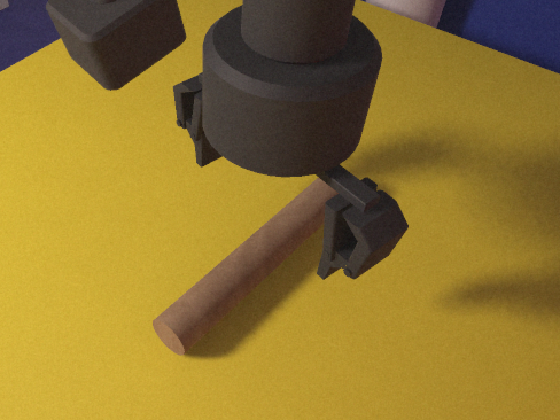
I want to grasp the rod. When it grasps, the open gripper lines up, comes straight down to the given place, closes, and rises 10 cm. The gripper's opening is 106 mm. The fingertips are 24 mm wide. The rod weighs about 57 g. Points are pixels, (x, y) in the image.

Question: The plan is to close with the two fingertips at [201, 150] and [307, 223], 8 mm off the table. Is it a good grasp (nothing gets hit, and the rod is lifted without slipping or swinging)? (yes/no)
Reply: no
